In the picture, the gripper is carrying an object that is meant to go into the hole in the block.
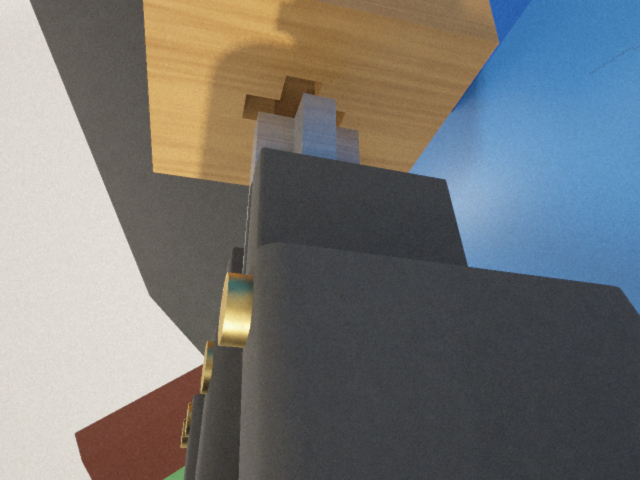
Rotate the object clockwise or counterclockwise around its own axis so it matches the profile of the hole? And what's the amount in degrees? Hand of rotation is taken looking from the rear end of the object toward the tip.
1 degree counterclockwise
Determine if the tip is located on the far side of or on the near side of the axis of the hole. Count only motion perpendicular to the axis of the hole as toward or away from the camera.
Near side
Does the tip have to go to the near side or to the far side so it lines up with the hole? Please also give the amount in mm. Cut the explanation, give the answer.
3.7 mm to the far side
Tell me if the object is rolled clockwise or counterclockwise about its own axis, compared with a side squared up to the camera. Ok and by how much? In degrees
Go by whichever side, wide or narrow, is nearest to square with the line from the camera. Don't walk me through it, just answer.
14 degrees clockwise
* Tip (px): (305, 131)
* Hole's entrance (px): (293, 115)
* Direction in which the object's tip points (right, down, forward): [0.00, -0.88, 0.47]
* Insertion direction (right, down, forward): [0.00, -0.88, 0.47]
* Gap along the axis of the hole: 6.6 mm
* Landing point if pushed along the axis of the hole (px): (306, 100)
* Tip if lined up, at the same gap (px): (292, 145)
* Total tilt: 0 degrees
